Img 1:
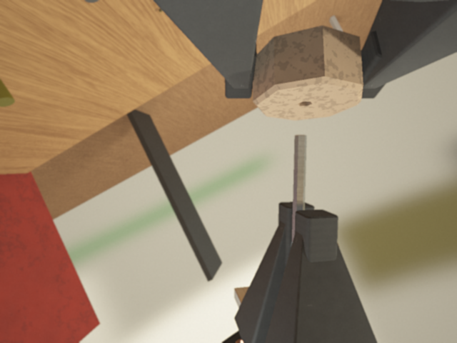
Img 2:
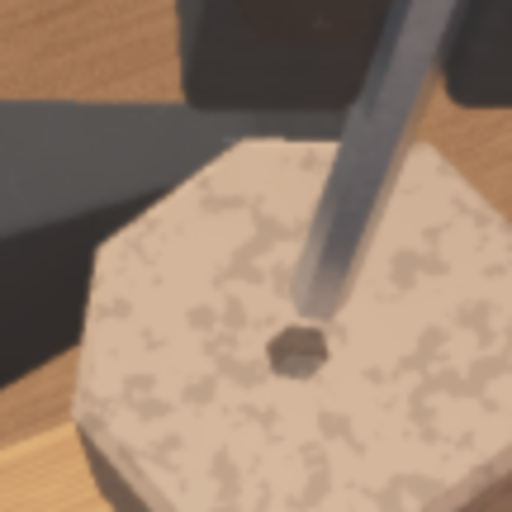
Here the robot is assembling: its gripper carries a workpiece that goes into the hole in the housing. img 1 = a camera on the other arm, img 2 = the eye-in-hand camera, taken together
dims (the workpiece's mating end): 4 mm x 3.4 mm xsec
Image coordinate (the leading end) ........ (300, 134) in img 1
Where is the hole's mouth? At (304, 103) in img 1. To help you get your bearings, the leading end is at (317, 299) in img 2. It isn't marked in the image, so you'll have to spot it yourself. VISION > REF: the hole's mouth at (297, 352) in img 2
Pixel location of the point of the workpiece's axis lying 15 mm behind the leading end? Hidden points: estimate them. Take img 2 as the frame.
(366, 166)
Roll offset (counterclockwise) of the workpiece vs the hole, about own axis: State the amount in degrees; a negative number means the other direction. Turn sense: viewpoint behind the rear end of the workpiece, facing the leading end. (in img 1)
3.3
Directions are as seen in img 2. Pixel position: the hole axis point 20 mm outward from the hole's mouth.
(287, 208)
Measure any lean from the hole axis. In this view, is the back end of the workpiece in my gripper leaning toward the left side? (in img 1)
Yes
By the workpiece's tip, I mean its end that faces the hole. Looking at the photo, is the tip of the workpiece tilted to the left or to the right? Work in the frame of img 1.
To the right.
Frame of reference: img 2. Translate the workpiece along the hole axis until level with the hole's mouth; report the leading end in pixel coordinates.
(320, 365)
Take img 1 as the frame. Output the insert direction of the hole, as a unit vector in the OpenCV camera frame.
[0.00, -0.99, 0.13]
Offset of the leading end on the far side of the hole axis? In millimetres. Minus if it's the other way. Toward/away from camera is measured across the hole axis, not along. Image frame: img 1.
0.8
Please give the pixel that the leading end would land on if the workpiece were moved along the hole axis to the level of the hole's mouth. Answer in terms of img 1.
(299, 105)
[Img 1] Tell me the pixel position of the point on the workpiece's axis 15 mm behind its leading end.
(299, 181)
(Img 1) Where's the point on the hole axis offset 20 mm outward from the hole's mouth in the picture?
(307, 164)
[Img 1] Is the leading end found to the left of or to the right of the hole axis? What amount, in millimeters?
1.7 mm left
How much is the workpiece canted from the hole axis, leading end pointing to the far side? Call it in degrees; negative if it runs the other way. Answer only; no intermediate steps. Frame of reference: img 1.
-12.0
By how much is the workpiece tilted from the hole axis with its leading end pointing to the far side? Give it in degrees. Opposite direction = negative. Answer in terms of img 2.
-2.6
